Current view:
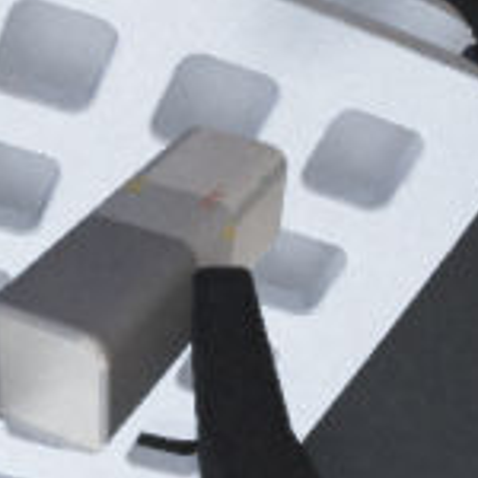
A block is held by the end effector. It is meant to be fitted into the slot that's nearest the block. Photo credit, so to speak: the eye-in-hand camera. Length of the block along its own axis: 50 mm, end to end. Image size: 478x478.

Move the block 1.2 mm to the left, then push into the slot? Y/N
No. Tilt the block's tail end 26.5 deg to the right and 13.8 deg away from the viewer, pivoting on its tip. Twist it 21.9 deg clockwise, as seen from its tail end. Then make that move, and slide it straight in.
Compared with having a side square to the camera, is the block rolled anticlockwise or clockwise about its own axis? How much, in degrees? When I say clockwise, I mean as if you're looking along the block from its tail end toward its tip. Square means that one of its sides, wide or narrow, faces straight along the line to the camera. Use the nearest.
33.9 deg anticlockwise
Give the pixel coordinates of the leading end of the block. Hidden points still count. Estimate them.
[232, 183]
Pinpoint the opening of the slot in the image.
[215, 109]
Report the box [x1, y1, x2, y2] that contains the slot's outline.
[144, 48, 288, 166]
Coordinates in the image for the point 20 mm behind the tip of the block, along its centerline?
[167, 250]
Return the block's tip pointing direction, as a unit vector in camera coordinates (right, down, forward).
[0.47, -0.52, 0.72]
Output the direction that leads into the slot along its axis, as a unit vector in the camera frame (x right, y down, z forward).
[0.00, -0.71, 0.70]
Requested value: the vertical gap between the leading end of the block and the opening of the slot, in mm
18.5
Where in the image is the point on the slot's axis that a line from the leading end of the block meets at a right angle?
[223, 184]
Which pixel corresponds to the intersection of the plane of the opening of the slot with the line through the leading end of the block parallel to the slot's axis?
[223, 109]
